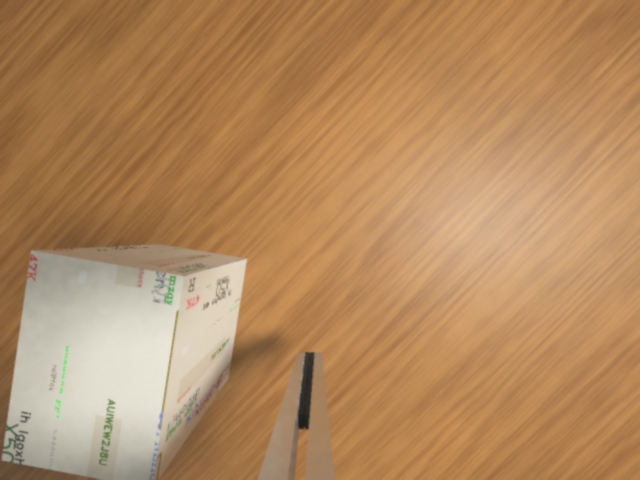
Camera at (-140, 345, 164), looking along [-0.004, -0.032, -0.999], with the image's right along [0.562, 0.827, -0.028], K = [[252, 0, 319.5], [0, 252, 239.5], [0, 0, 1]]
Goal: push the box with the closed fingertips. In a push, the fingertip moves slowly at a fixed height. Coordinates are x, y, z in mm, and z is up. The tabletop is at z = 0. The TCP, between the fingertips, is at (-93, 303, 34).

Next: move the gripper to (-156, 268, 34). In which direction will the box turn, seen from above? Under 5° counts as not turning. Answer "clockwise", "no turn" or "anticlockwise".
anticlockwise

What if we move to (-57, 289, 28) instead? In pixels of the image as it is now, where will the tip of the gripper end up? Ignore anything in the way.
(326, 421)

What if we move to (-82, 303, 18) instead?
(322, 360)

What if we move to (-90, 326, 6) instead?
(346, 319)
